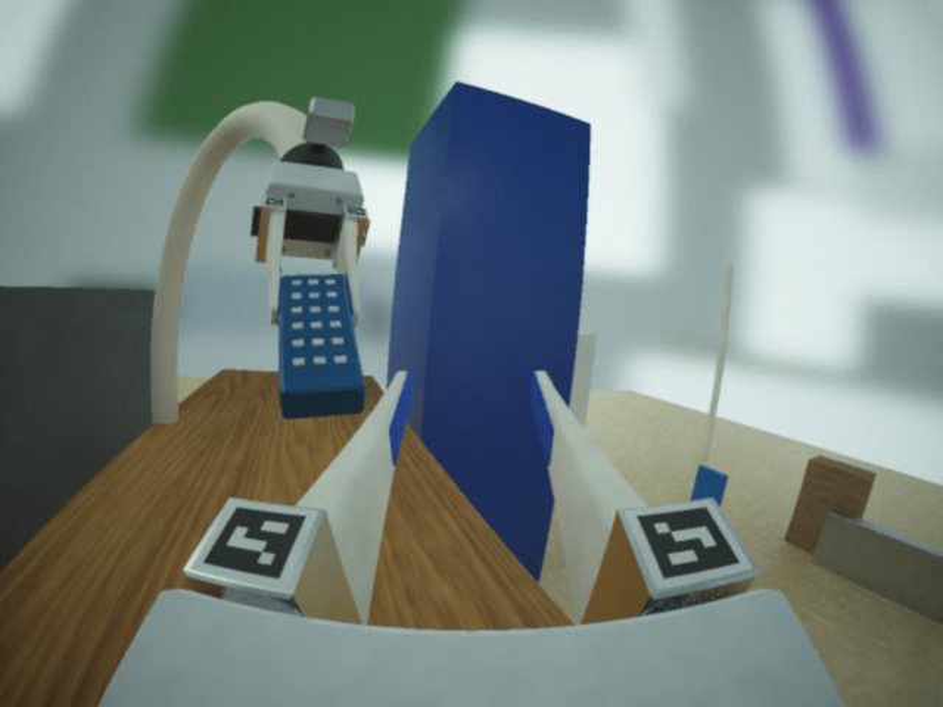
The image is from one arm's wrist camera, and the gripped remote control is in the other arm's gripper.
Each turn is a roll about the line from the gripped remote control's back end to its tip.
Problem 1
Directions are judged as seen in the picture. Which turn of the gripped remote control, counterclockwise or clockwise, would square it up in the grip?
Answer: Clockwise
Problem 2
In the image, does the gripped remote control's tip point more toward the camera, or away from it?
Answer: Toward
